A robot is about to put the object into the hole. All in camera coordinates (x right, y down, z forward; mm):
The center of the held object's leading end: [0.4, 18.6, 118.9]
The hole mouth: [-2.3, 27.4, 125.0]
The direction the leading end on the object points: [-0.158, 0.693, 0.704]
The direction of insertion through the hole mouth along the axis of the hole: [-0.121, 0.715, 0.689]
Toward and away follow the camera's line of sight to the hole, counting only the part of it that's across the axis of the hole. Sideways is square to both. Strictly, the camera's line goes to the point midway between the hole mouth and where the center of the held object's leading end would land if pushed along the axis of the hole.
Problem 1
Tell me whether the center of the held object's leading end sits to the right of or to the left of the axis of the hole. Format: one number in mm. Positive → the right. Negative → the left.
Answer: +1.1
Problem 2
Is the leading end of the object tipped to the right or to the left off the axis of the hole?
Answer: left
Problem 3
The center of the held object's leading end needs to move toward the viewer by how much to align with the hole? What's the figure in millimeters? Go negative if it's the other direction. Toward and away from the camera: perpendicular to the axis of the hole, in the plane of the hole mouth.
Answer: +1.9
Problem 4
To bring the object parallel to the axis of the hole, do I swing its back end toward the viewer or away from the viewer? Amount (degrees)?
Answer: away, 1°
